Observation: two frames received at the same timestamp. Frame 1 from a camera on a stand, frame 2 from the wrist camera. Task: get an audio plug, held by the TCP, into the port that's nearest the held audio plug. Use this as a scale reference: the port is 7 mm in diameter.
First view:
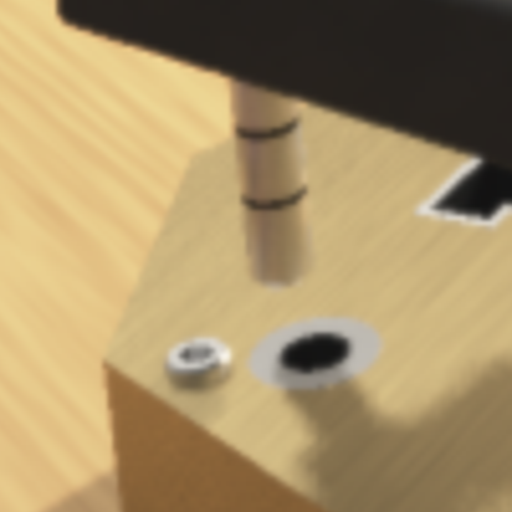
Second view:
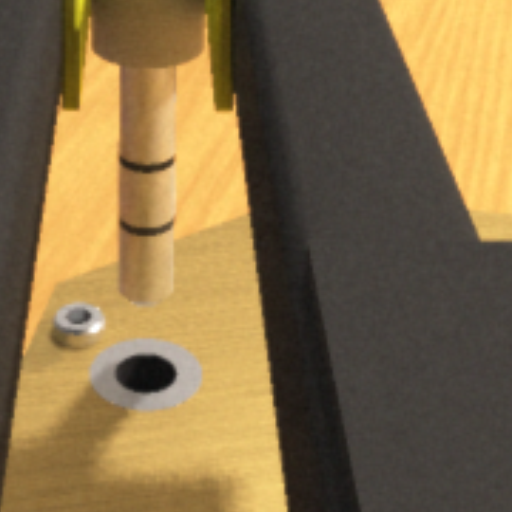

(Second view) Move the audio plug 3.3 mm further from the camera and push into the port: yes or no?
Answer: No. That move goes the wrong way. Shift the audio plug 3.3 mm nearer to the camera. Then slide it straight in.
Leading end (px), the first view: (283, 276)
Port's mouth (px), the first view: (315, 353)
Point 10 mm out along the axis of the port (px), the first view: (306, 261)
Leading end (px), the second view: (145, 294)
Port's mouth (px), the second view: (146, 373)
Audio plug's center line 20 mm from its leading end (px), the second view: (147, 129)
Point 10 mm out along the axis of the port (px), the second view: (146, 291)
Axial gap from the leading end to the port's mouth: 7.5 mm
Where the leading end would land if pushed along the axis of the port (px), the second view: (145, 355)
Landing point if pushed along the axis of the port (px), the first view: (290, 344)
